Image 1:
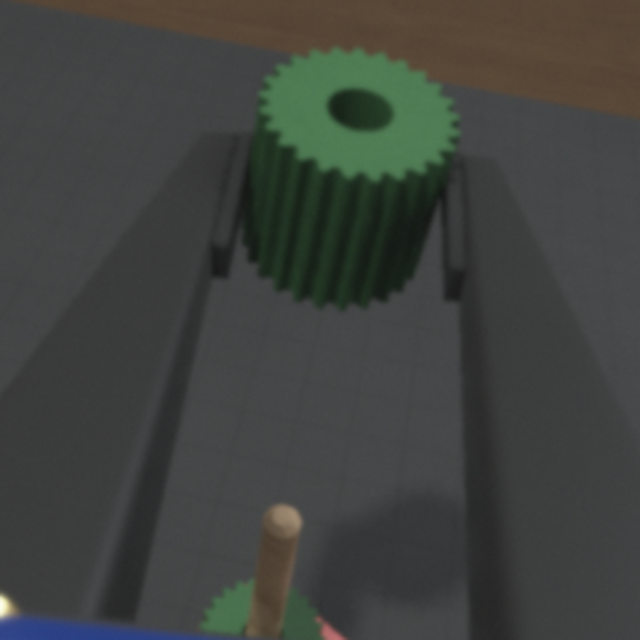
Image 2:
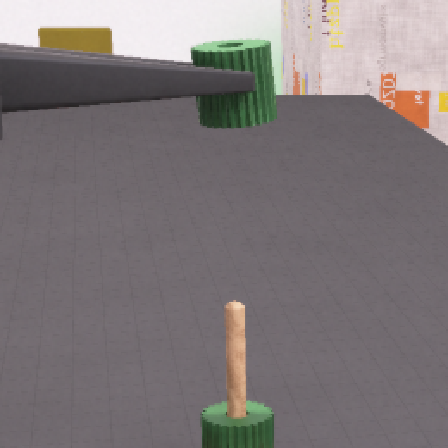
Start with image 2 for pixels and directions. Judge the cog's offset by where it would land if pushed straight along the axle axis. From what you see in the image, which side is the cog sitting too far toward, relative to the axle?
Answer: The right
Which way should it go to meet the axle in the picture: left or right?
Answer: Left
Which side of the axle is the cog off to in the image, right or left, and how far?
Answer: Right, 3 mm
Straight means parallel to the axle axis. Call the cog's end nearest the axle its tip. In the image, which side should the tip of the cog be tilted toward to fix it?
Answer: Left
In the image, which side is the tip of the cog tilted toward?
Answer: Right
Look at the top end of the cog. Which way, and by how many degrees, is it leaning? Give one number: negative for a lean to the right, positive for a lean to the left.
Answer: +5°
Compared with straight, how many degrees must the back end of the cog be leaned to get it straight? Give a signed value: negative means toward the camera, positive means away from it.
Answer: +3°
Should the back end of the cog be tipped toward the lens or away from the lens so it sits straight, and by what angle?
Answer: Away from the lens, 3°
